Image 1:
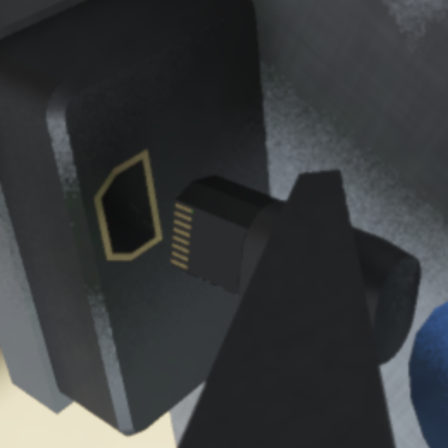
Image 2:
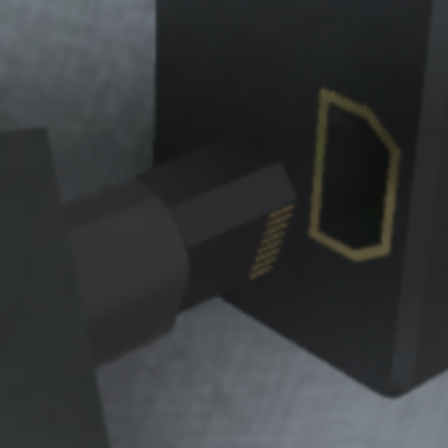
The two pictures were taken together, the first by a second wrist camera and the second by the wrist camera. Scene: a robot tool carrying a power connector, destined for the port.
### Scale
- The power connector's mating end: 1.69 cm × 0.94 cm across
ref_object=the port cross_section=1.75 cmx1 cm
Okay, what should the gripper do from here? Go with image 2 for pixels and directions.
Tilt the power connector's rear end 4° to the near side, pivoting on its tip. Turn it 18° counterclockwise, as seen from its rear end. Shift the power connector 1.8 mm toward the bottom of the picture and 3.1 mm to the near side. Then guide it straight in.
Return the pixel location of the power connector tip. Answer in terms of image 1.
(191, 225)
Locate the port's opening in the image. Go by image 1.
(128, 212)
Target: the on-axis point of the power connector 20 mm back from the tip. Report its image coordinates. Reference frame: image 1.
(283, 264)
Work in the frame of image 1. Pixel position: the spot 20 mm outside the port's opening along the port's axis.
(211, 257)
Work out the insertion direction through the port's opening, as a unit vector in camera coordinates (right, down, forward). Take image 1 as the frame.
[-0.81, -0.39, 0.44]
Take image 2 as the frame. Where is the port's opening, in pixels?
(354, 183)
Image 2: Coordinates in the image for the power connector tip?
(260, 207)
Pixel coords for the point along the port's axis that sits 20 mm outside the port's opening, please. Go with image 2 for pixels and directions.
(229, 239)
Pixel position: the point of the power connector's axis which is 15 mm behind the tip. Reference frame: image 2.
(156, 253)
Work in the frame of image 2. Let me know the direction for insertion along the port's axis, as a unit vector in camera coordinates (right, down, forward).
[0.75, -0.33, 0.57]
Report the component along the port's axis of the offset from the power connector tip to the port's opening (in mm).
11.8
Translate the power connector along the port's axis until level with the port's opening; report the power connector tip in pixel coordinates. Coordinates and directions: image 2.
(331, 176)
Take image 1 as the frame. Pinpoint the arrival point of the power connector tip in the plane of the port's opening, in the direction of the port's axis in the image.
(143, 200)
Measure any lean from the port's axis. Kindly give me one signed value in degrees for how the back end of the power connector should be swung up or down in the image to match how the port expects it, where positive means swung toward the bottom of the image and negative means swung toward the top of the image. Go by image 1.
+4°
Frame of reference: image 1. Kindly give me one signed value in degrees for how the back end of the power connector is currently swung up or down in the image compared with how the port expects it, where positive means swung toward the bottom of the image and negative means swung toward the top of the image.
-4°
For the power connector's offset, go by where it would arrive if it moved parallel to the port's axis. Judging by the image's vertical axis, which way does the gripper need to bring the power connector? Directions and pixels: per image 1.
Down
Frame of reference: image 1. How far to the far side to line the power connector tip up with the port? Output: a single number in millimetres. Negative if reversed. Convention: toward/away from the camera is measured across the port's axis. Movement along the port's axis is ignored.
-1.8
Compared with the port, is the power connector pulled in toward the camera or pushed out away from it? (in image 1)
Pushed out
